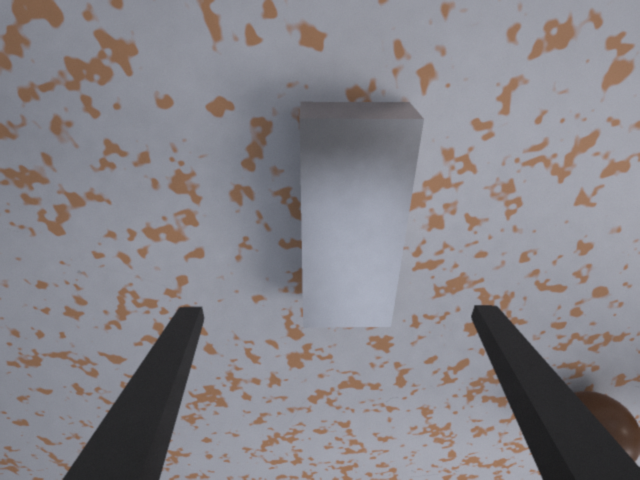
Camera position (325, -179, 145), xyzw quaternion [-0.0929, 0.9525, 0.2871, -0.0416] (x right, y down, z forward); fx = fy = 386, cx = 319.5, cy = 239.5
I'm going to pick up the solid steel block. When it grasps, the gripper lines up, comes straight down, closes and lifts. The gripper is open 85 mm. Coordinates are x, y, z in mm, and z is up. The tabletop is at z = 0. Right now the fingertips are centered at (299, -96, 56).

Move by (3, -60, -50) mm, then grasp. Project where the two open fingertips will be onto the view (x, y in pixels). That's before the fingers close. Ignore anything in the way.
(235, 75) and (485, 79)

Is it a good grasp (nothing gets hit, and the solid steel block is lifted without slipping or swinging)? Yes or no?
No

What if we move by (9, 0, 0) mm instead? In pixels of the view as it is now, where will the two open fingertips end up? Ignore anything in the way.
(175, 308) and (447, 307)

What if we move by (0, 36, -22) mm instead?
(212, 337) and (418, 335)

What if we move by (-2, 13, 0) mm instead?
(206, 340) and (460, 339)

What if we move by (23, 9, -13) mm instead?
(143, 295) and (387, 294)

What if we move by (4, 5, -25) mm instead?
(207, 273) and (434, 273)

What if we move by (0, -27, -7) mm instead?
(212, 227) and (502, 227)

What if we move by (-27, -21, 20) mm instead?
(299, 320) and (632, 318)
